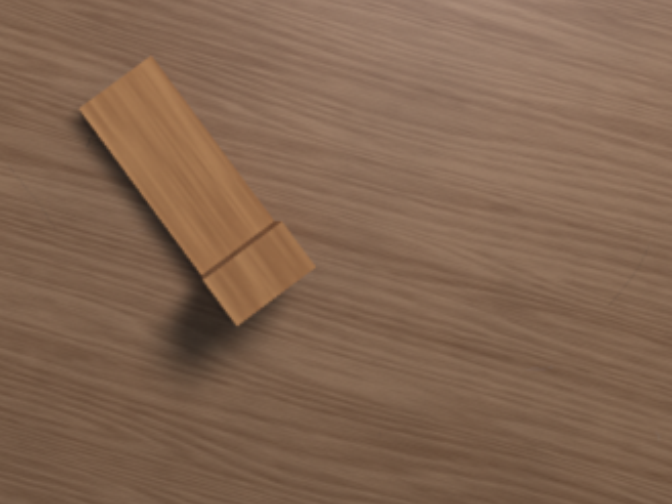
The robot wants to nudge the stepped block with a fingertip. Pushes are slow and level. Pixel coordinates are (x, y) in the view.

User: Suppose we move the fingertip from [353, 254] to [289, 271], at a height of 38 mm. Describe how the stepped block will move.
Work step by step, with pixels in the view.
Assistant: In the view, it goes mostly left.
The center of mass is at [218, 221].
The push's line passes below the center of mass.
Pushing left, below the center of mass, turns it clockwise.
Answer: It slides, and turns clockwise by about 10° (seen from above).
